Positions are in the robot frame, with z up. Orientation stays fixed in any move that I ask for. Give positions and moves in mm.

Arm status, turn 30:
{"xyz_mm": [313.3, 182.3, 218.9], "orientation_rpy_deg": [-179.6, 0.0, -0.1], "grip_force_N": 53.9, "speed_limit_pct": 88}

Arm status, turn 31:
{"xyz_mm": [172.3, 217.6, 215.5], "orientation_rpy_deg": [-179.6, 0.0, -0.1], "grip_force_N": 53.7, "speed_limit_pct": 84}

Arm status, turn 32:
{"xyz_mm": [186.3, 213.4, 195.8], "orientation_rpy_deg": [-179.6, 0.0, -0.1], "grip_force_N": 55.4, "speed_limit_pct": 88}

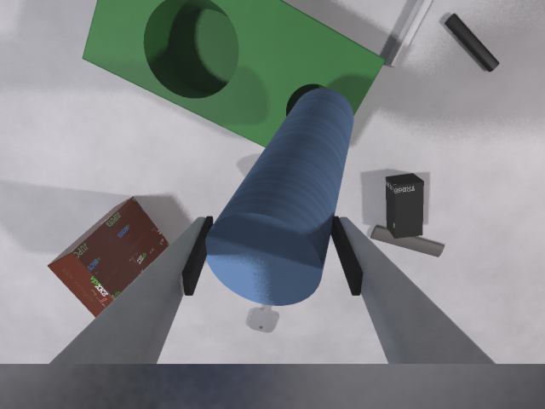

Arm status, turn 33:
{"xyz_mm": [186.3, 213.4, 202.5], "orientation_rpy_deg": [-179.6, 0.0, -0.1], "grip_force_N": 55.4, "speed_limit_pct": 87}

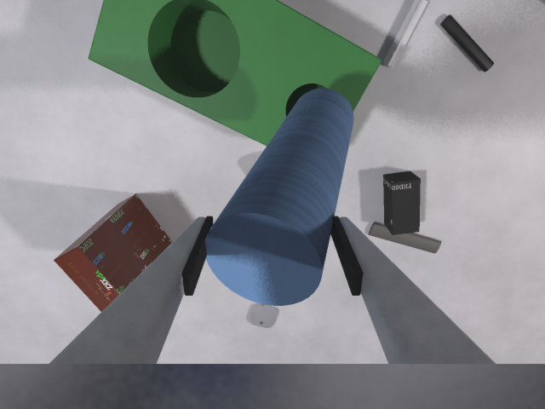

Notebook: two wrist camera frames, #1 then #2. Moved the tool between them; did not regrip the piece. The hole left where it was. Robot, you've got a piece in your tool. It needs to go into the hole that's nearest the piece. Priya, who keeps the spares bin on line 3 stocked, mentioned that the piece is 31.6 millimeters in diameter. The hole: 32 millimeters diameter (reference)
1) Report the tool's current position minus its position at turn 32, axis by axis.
[0.0, 0.0, 6.7]

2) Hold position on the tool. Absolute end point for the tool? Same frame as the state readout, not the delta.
[186.3, 213.4, 202.5]
